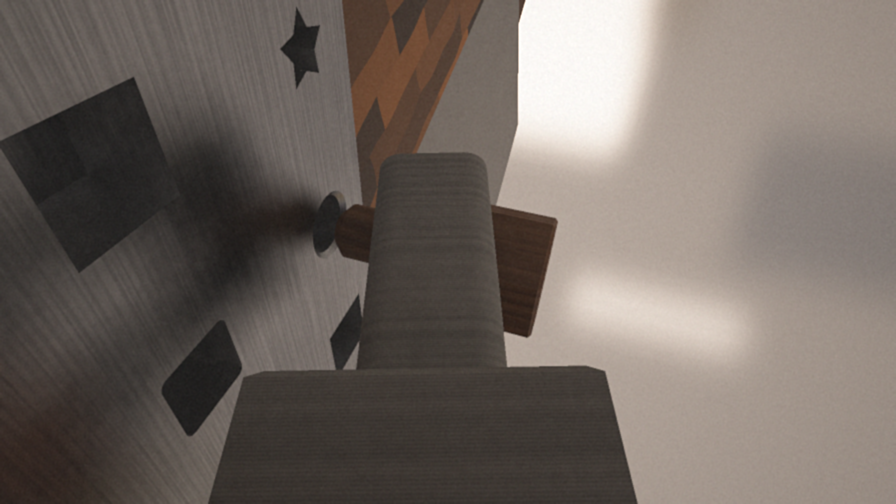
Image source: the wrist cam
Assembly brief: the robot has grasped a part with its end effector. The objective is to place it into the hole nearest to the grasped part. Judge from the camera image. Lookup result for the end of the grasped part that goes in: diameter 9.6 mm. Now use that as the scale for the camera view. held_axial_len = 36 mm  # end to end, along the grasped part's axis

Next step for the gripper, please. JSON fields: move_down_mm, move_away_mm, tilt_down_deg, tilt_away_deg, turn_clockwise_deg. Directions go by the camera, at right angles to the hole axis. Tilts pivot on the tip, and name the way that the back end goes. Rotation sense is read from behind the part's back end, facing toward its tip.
{"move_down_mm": -0.2, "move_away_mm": 0.1, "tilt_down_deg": 0, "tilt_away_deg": 0, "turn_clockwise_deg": 0}
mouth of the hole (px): (330, 224)
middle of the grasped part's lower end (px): (342, 228)
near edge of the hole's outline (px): (317, 221)
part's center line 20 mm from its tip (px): (451, 254)
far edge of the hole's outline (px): (342, 227)
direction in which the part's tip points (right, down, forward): [-0.95, -0.22, 0.22]
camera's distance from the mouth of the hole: 9.0 cm
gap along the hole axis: 0.25 cm
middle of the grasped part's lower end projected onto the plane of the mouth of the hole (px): (330, 225)
